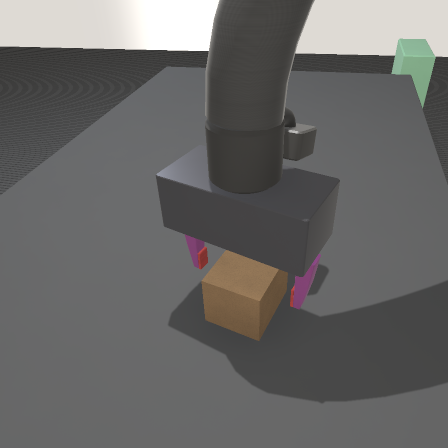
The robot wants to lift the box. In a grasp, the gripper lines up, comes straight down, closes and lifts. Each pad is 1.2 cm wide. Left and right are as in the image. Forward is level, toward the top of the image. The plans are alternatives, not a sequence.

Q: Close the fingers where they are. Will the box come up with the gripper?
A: Yes

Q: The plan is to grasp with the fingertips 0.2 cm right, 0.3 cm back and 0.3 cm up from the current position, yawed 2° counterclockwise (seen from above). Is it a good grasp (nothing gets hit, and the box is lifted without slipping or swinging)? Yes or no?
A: Yes

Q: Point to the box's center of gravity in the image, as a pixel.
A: (247, 286)

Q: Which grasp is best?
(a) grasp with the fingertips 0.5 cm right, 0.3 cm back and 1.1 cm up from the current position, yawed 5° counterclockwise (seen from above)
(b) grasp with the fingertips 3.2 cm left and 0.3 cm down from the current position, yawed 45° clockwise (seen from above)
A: (a)

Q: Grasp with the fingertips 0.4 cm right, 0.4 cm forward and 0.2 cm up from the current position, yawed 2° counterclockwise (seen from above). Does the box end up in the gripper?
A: Yes.

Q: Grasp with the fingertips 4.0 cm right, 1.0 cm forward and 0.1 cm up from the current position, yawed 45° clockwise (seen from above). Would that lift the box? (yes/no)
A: no

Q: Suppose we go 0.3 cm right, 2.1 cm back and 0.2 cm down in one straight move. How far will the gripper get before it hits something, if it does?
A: All the way

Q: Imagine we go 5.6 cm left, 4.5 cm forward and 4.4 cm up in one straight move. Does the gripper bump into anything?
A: Yes

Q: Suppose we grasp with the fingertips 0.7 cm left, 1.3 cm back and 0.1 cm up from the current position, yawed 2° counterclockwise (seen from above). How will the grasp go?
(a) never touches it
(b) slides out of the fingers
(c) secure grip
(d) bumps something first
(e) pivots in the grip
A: c

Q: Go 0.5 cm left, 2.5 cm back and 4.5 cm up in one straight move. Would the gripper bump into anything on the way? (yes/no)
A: no
